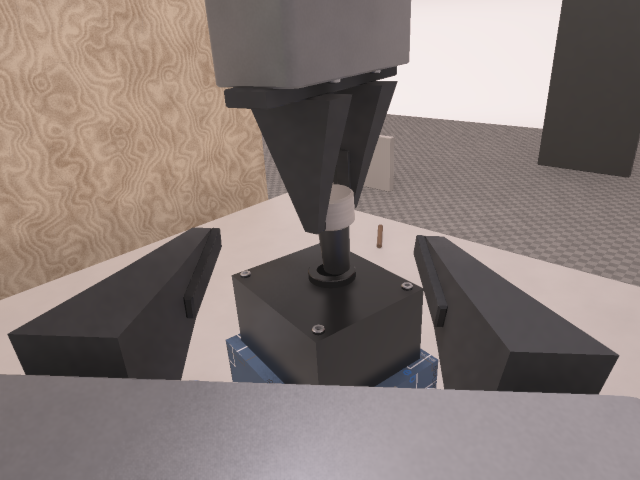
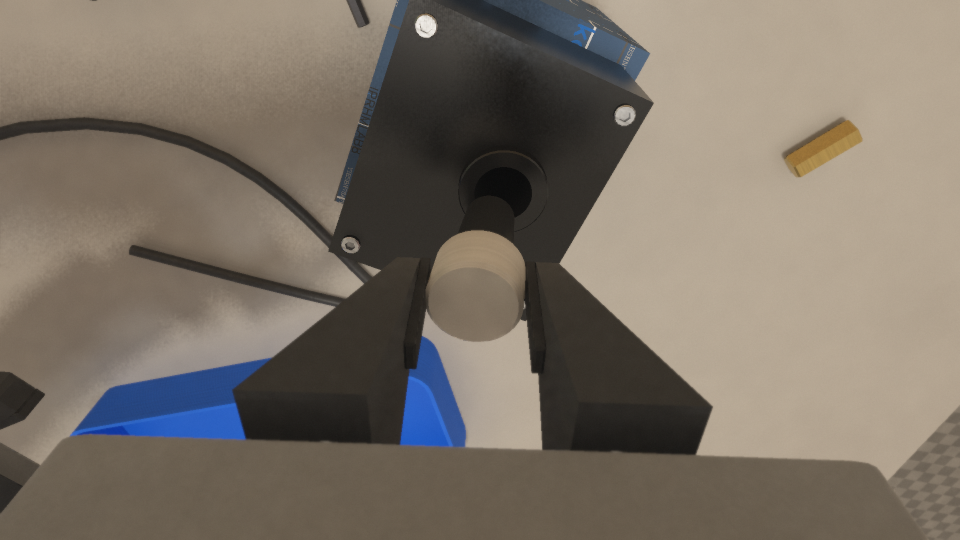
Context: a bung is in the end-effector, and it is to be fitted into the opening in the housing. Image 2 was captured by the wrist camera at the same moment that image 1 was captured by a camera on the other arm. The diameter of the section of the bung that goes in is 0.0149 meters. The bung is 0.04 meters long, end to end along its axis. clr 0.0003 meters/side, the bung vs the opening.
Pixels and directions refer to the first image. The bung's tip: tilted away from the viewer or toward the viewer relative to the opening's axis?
Away
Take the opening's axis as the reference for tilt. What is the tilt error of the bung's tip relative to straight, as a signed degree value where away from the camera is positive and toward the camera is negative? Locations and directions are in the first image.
+4°
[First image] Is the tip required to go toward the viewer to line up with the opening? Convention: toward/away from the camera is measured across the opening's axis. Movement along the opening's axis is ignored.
No
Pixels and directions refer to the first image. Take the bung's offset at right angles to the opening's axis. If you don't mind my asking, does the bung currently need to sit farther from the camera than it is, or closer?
farther
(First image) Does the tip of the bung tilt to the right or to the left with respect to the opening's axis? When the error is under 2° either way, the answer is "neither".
Right
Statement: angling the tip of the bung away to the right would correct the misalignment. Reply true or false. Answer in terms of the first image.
false
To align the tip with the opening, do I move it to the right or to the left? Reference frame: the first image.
Left
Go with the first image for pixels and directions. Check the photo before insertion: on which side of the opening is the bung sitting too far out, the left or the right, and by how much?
The right, 2.7 mm
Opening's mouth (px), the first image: (331, 269)
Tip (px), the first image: (337, 267)
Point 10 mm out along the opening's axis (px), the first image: (330, 251)
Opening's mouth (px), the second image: (503, 194)
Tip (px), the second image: (489, 218)
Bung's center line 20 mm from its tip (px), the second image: (482, 256)
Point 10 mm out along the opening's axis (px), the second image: (504, 210)
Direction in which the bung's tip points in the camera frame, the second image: [0.10, -0.53, 0.84]
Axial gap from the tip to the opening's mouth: 4.1 mm
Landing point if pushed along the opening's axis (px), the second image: (489, 211)
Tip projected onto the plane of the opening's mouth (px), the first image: (337, 274)
